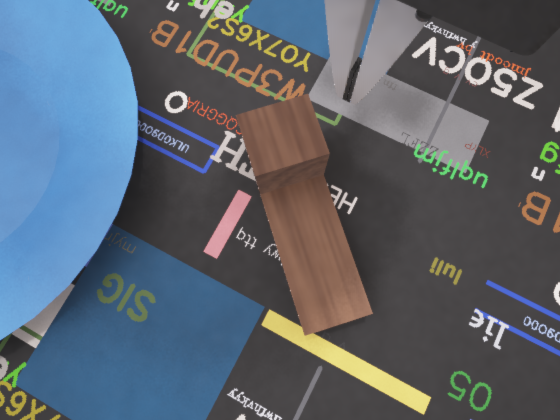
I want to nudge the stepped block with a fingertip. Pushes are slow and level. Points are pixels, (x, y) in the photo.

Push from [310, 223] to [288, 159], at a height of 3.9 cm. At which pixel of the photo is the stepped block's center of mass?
[296, 195]

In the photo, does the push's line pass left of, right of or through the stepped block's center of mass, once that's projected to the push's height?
Through it

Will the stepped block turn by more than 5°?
No
